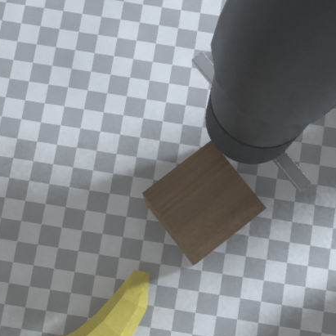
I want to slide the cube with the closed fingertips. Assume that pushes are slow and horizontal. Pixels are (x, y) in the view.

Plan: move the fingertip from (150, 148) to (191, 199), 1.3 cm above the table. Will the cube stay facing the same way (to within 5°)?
Yes

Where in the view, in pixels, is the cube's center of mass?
(201, 206)

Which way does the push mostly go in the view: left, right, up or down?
down
